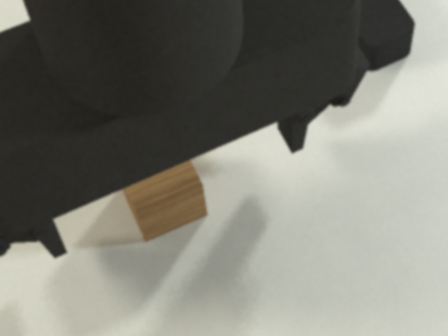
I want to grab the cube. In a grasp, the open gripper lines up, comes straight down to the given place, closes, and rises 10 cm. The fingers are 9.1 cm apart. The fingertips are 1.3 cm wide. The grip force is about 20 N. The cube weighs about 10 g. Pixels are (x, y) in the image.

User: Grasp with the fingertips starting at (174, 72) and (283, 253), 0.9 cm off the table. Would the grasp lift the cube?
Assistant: No.
